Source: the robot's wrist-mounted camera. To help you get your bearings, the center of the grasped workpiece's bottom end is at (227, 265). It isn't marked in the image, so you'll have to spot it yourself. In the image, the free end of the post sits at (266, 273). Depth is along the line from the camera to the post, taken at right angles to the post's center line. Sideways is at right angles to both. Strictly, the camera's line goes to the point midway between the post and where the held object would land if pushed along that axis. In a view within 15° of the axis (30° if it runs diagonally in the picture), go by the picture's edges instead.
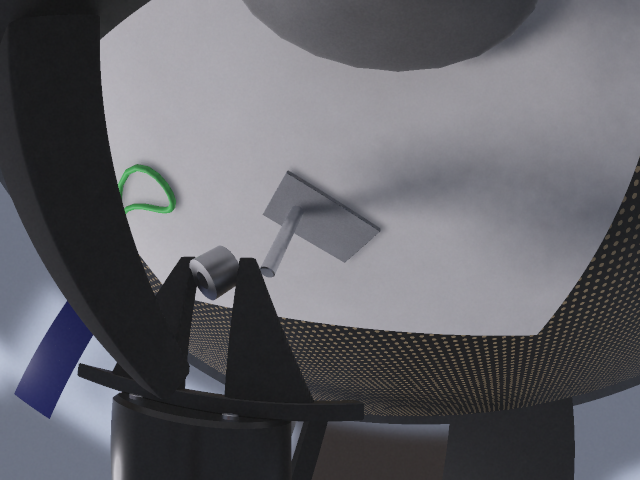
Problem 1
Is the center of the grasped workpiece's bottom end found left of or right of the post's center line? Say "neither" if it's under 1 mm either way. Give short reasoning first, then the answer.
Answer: Leading end at (227, 265), post at (266, 273)
Gap along the axis ≈ 3.9 mm
Pushed straight on, it lands at (231, 258)
Its miss has a component of 37.7 px left
Scale that way ≈ 2.31 px/mm
Offset = 37.7 / 2.31 = 16.3 mm
Answer: left
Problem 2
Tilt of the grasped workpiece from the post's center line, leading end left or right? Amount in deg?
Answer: right, 25°
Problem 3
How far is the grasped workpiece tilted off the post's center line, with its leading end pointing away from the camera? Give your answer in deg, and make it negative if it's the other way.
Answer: 3
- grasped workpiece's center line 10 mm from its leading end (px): (209, 276)
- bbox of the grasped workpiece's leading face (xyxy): [214, 245, 242, 284]
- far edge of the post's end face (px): (264, 276)
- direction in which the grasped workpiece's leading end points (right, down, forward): [0.56, -0.39, 0.73]
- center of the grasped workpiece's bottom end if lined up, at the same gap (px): (263, 280)
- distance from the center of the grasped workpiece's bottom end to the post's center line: 16.6 mm
